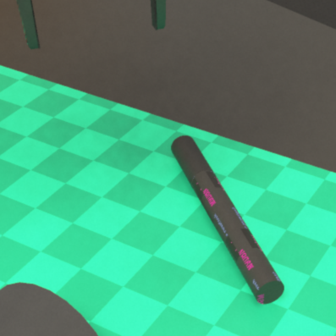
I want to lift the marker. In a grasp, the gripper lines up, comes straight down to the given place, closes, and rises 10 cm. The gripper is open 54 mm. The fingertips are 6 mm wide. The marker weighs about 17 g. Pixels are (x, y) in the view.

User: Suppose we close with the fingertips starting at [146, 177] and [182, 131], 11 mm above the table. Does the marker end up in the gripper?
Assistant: No
